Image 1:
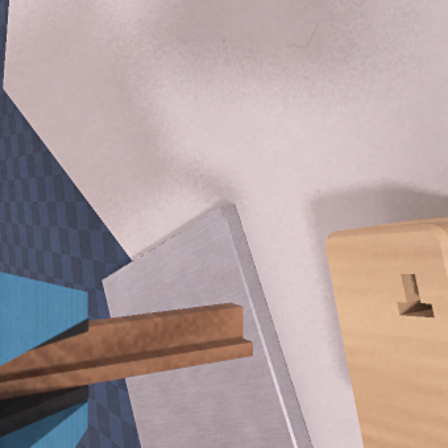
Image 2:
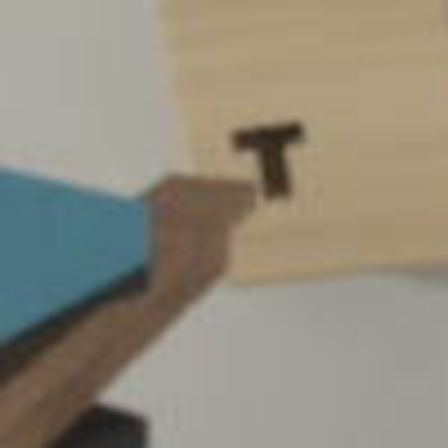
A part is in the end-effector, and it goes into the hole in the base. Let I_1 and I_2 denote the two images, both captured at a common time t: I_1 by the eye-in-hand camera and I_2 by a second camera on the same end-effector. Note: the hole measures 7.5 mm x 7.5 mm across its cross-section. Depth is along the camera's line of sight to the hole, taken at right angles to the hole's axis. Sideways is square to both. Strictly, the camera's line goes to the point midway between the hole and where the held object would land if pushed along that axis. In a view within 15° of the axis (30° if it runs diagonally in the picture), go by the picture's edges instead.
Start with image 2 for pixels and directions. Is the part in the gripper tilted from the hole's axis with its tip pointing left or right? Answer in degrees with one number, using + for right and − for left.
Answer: 6
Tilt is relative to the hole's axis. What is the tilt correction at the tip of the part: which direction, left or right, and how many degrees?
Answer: Left, 6°
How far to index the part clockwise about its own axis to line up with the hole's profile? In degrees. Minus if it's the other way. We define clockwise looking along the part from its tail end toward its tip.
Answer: -11
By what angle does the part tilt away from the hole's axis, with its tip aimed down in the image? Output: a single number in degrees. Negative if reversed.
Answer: -4
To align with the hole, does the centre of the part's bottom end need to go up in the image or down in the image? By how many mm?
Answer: Up, 0.1 mm
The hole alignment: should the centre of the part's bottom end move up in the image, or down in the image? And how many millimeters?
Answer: Up, 0.1 mm
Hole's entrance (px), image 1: x=412, y=295
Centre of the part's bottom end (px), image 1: x=238, y=326
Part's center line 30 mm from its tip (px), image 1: x=77, y=350
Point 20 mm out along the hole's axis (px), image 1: x=321, y=311
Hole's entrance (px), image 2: x=272, y=162
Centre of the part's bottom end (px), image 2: x=214, y=221
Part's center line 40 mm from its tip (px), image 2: x=27, y=375
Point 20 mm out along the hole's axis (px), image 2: x=244, y=190
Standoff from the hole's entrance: 36.7 mm
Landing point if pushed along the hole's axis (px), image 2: x=272, y=163
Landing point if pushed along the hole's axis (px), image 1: x=412, y=294
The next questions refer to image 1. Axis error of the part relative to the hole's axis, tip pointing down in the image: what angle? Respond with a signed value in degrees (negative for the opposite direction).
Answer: 2
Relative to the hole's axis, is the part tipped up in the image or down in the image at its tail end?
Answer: Up
